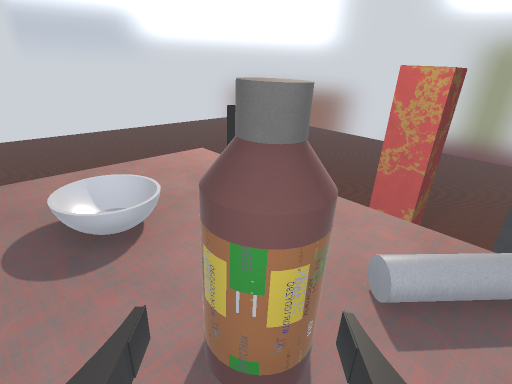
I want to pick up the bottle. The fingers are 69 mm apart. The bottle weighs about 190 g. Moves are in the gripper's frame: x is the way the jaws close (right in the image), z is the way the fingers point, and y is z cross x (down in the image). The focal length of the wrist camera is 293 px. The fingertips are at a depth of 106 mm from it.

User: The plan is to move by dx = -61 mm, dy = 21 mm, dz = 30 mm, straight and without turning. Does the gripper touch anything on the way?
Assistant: Yes.
